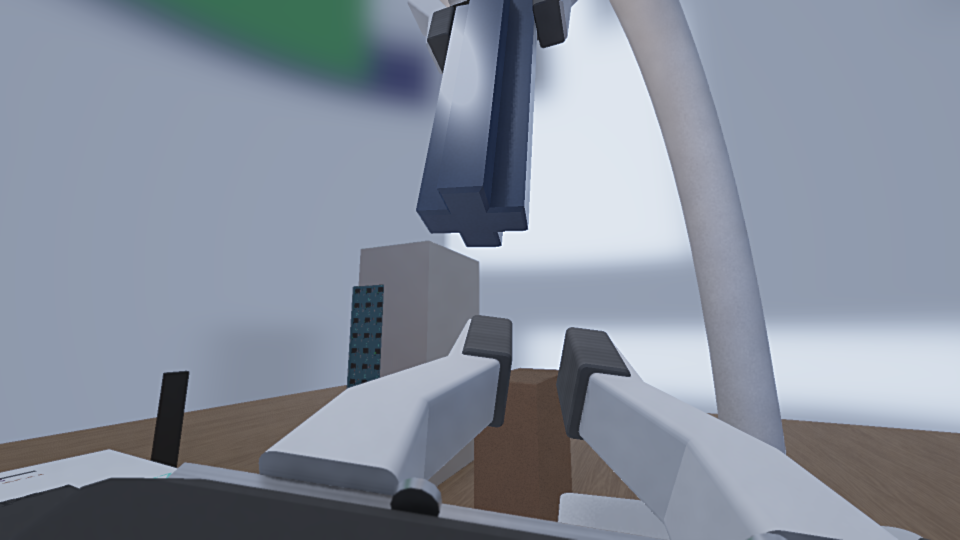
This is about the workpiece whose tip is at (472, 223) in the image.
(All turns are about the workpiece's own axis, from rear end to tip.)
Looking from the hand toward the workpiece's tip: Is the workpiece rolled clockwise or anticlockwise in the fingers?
anticlockwise

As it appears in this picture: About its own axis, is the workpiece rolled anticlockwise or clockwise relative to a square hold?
clockwise

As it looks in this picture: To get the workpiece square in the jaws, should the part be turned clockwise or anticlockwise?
anticlockwise
